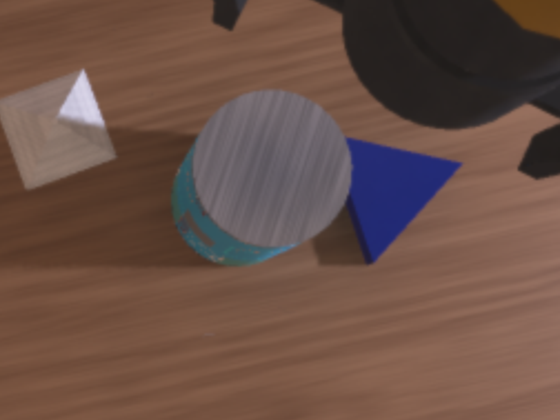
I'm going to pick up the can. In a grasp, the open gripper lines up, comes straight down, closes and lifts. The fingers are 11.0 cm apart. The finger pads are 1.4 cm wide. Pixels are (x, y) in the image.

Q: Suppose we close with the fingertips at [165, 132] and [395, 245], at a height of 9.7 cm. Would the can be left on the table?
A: No
